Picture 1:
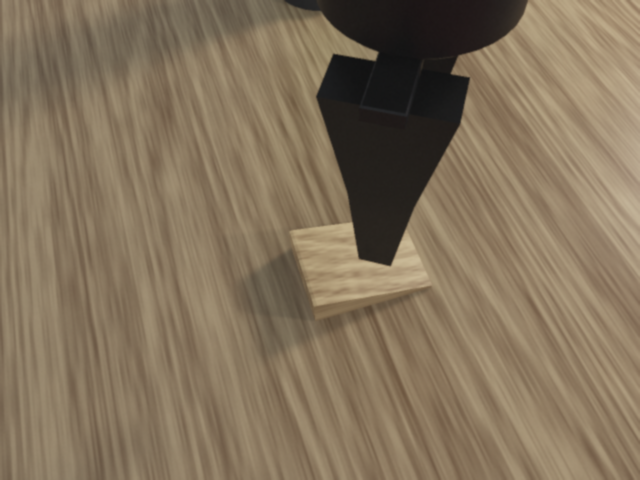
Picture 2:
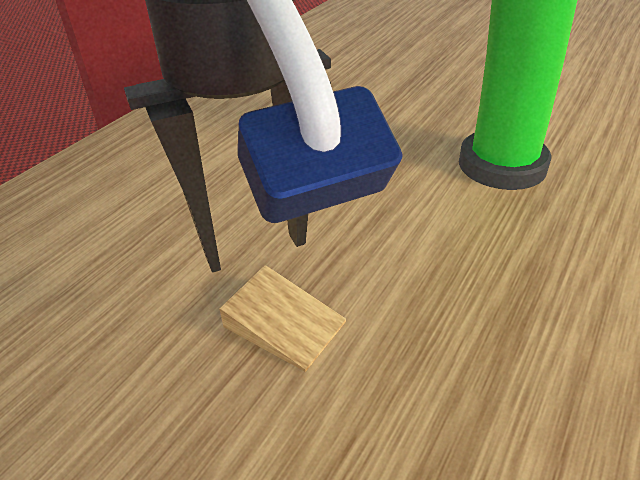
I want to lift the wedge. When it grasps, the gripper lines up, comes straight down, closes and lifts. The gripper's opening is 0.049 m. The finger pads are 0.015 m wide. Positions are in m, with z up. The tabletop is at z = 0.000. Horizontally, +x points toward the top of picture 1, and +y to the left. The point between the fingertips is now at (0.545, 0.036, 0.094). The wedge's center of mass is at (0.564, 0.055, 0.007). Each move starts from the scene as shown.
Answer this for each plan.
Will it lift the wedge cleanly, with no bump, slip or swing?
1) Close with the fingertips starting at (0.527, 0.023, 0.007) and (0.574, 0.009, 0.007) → No.
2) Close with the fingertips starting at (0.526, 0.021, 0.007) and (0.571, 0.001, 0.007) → No.
